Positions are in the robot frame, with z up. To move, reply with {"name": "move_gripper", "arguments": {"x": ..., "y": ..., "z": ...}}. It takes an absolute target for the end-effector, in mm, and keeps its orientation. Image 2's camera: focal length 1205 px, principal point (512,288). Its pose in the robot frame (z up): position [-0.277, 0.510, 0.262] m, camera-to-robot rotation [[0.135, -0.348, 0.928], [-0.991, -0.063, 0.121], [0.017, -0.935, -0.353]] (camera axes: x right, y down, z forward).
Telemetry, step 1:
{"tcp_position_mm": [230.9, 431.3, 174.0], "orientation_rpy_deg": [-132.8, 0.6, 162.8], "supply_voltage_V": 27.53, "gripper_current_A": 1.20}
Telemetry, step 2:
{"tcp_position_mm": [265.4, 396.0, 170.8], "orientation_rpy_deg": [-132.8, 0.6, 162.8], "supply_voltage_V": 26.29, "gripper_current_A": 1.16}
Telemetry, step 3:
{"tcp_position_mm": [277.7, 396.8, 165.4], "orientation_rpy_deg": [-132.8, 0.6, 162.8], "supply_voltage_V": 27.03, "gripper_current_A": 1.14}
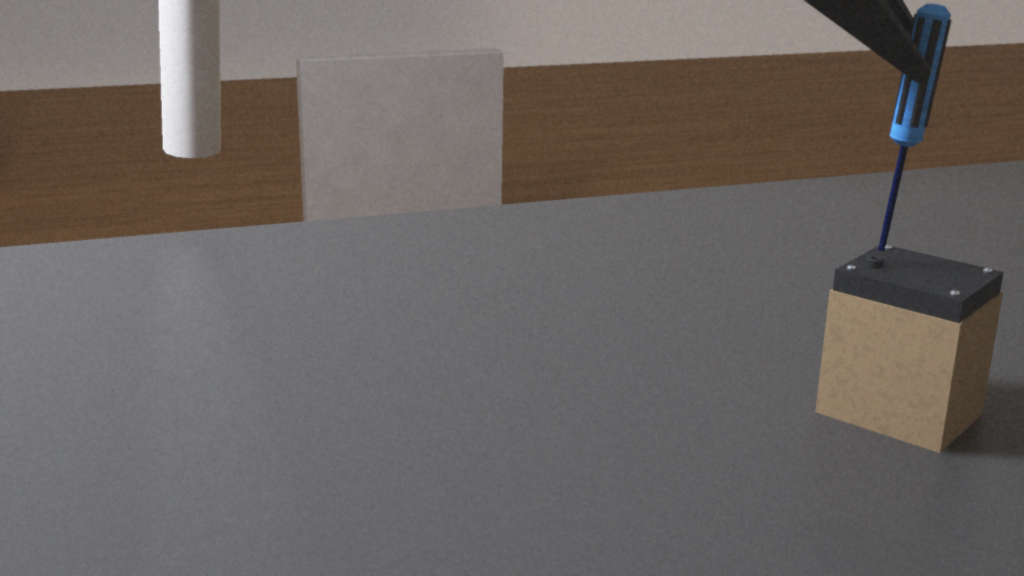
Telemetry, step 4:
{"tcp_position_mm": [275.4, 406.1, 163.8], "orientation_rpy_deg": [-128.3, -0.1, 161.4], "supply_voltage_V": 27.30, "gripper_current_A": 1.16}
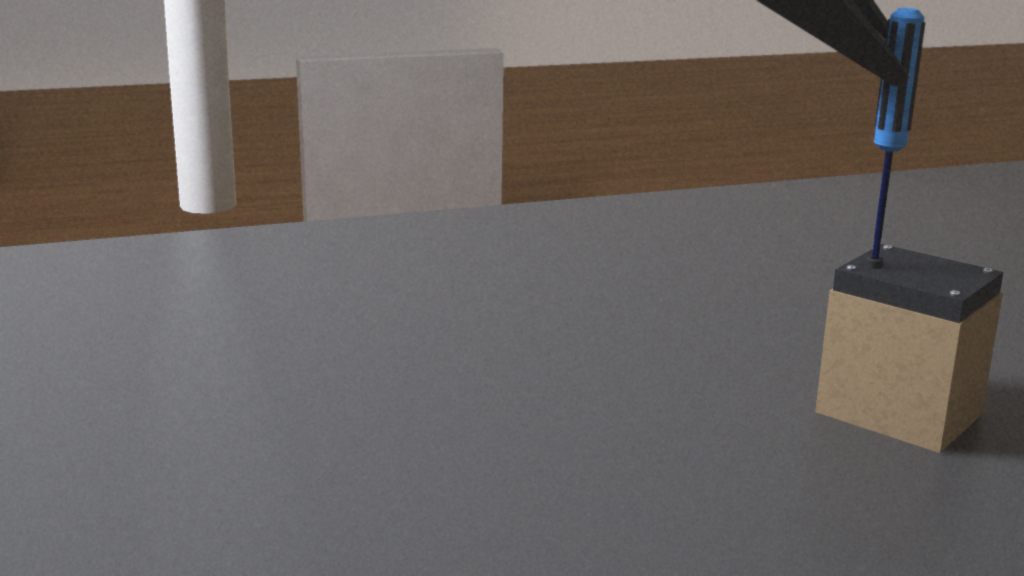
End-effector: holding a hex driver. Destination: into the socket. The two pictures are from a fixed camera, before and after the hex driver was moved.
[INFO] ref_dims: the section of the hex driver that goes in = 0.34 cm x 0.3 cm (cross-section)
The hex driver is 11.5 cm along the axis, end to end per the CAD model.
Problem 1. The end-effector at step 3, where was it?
[277.7, 396.8, 165.4]
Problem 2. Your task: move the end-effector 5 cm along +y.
{"name": "move_gripper", "arguments": {"x": 275.4, "y": 456.1, "z": 163.8}}
